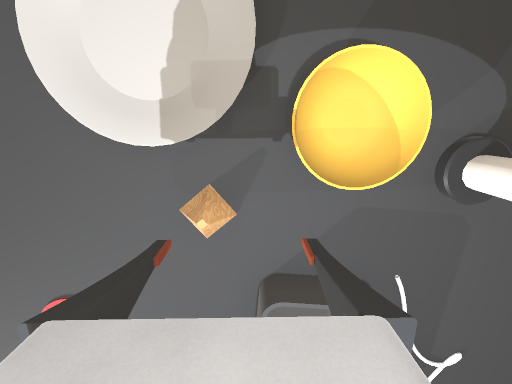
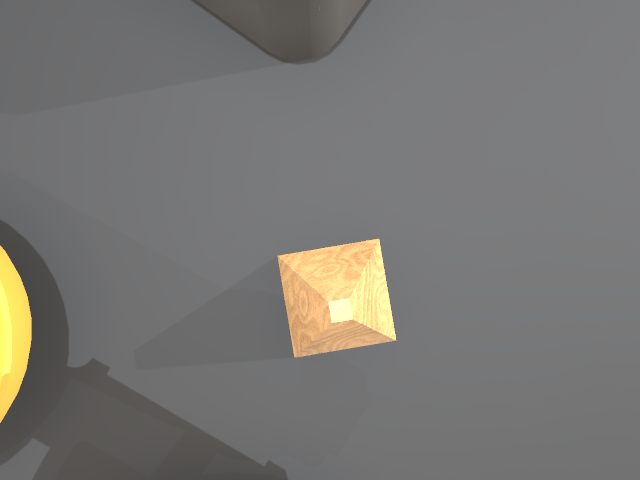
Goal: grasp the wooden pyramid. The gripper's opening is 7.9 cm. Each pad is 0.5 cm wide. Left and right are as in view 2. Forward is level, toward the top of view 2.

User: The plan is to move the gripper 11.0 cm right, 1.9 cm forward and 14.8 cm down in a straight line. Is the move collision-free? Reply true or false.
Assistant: true
